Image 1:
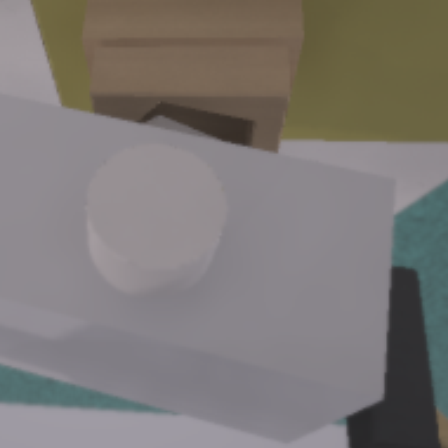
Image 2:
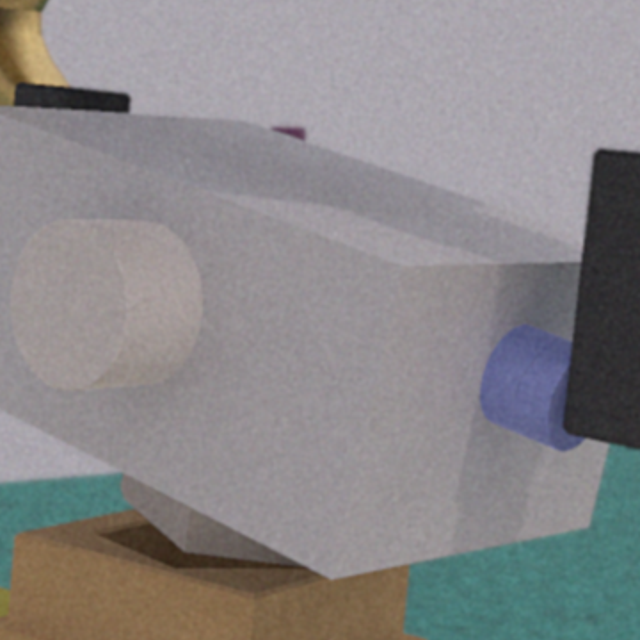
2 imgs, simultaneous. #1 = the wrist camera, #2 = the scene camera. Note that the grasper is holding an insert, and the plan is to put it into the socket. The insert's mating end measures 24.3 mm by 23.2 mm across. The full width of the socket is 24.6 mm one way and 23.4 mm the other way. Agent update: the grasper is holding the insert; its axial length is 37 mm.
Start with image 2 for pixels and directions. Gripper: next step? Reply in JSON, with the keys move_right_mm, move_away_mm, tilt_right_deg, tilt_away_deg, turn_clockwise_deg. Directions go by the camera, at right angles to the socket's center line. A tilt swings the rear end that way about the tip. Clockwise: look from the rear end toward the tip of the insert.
{"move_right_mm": -1.9, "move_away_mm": 0.7, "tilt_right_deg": -7, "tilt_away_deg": 6, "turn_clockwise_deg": -7}
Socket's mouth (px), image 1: [187, 146]
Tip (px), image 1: [175, 158]
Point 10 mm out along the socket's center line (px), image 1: [185, 197]
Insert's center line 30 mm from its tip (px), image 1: [134, 323]
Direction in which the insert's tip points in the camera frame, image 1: [0.26, -0.85, 0.45]
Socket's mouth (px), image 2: [216, 541]
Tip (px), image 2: [236, 525]
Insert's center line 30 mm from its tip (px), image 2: [295, 250]
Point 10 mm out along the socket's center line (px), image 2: [224, 448]
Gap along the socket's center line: 2.1 mm
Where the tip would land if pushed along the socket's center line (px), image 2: [234, 544]
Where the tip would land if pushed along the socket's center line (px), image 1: [176, 148]
